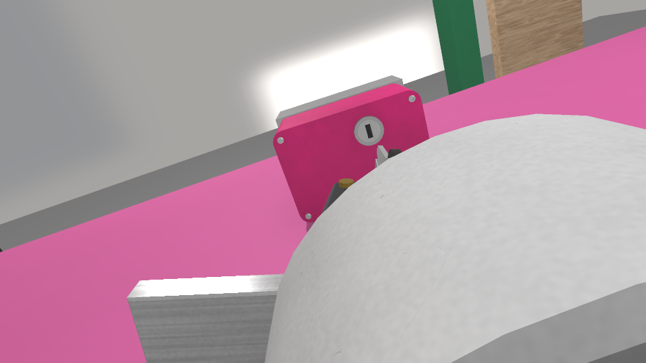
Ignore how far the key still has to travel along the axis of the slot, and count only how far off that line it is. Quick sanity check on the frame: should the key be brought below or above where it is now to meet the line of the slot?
Above
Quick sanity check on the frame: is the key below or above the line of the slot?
Below
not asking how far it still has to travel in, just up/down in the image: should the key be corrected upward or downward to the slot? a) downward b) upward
b
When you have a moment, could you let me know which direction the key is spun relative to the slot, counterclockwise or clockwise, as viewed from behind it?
Clockwise
